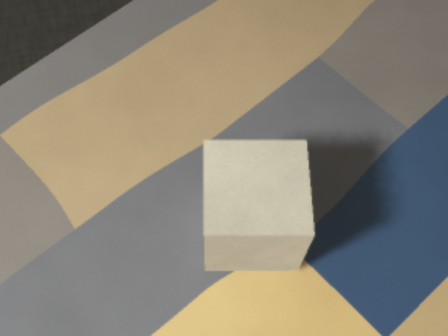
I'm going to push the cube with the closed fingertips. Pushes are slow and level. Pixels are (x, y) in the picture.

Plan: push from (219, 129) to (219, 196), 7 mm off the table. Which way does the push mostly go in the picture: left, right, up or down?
down

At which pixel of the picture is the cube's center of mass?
(253, 208)

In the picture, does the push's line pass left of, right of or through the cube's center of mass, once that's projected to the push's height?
Left of it

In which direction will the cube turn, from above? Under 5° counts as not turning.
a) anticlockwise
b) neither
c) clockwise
a
